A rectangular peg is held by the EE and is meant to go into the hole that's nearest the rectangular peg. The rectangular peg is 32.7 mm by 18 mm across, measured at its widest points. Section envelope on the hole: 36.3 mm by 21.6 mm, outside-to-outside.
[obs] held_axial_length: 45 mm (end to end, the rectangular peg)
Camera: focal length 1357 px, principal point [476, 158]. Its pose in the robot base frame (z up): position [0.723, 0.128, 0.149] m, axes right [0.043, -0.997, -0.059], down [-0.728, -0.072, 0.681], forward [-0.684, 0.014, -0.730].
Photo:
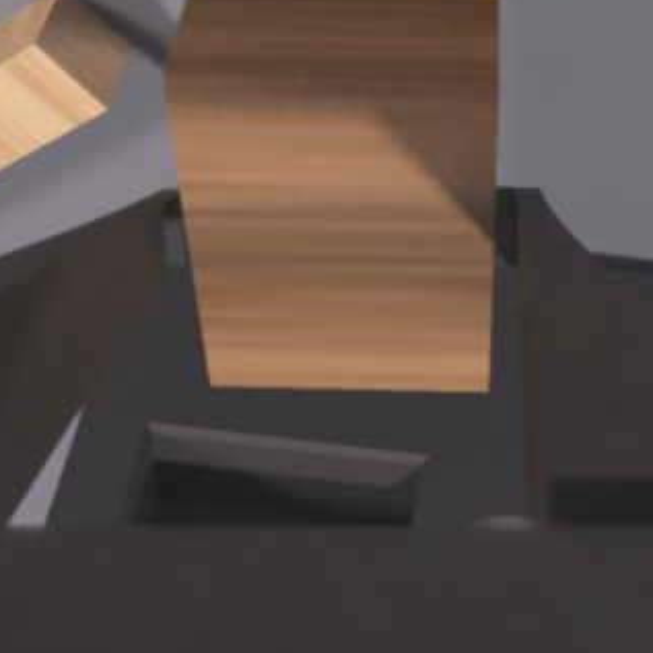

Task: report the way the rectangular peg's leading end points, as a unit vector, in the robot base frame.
[-1.00, -0.03, 0.06]
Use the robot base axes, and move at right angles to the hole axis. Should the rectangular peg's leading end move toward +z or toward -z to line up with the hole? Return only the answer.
+z
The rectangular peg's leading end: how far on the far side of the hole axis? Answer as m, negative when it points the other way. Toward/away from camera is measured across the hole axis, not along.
+0.0115
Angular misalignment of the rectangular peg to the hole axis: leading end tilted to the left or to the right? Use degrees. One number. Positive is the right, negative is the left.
+6
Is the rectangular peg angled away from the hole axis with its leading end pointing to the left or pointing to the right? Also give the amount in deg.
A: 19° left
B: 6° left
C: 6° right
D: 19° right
C
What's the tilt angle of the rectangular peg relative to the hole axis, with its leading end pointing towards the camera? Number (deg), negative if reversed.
+4
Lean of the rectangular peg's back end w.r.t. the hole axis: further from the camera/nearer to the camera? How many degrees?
Further, 4°
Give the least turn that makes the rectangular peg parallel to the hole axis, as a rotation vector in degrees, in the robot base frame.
[0, -3, -6]
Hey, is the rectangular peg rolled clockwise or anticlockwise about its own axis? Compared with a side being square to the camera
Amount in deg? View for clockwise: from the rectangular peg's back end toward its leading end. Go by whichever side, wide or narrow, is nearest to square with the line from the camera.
Clockwise, 7°
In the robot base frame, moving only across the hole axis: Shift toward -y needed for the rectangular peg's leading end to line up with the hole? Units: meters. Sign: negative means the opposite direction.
-0.0076
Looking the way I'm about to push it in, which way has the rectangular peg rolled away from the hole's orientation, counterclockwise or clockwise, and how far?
Counterclockwise, 3°.
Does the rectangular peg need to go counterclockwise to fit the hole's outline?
No
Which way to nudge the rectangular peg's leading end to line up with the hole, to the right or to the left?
Left
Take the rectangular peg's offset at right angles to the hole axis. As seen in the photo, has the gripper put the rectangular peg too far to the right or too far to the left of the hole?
It has put it too far to the right.
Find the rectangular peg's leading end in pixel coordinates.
[355, 332]
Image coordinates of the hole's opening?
[273, 515]
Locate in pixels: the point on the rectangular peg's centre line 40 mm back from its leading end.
[341, 69]
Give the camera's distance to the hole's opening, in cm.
18.2 cm
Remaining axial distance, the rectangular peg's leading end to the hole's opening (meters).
0.0234 m
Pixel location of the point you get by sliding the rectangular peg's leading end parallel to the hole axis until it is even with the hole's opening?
[345, 442]
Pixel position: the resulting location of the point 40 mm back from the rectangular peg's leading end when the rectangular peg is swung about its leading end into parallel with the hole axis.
[378, 87]
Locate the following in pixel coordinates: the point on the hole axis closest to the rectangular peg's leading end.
[277, 406]
